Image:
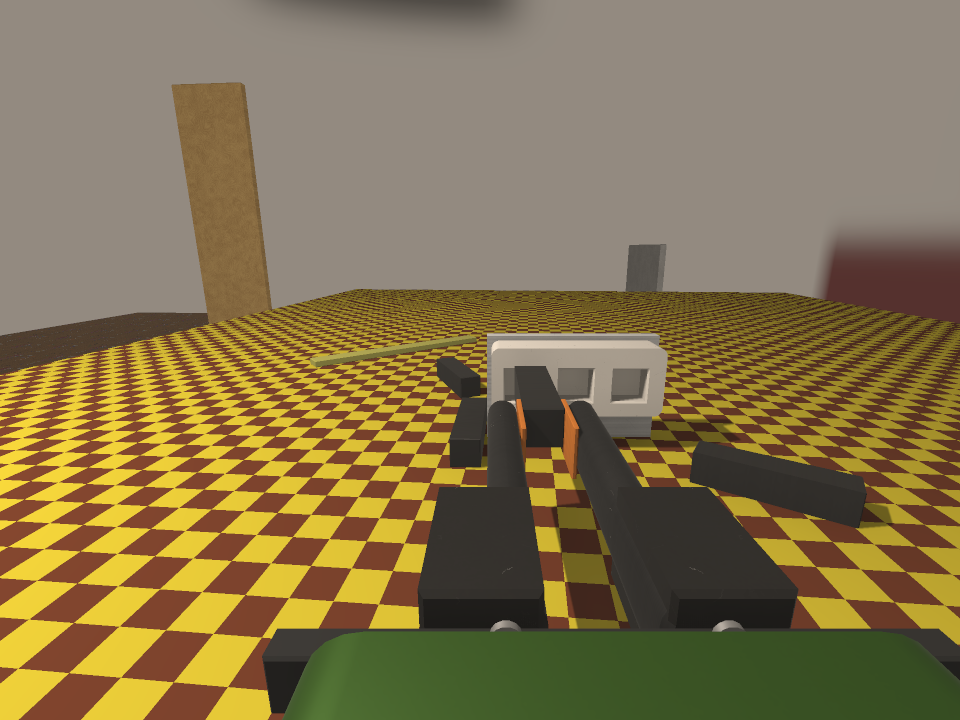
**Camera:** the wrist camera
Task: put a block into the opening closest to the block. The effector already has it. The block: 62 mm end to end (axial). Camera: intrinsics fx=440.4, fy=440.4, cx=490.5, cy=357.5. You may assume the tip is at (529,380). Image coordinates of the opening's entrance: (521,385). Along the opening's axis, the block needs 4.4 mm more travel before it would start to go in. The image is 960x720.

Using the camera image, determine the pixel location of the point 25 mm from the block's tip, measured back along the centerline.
(534,396)
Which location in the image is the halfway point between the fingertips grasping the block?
(540,421)
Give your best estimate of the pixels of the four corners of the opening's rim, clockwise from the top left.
(505,369), (538,369), (538,401), (504,401)
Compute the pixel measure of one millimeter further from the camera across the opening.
1.8
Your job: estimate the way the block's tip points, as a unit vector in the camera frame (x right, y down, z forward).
[0.00, -0.24, 0.97]
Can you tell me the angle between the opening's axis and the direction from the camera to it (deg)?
18
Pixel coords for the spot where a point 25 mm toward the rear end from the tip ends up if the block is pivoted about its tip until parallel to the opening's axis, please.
(534,396)
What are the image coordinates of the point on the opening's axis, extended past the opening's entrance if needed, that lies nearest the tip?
(522,388)
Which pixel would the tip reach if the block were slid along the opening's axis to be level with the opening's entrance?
(529,377)
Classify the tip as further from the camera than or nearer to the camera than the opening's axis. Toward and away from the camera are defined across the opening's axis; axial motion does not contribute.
Nearer
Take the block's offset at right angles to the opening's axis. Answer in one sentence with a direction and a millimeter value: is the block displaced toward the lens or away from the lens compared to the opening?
It is displaced 3 mm toward the lens.
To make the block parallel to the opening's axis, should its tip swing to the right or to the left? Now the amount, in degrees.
0 deg
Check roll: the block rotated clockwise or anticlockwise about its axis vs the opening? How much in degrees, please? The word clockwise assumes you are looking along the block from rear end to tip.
0 deg
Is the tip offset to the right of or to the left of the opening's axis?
Right
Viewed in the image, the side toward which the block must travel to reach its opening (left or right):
Left
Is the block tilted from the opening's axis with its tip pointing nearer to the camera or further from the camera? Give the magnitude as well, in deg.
0 deg
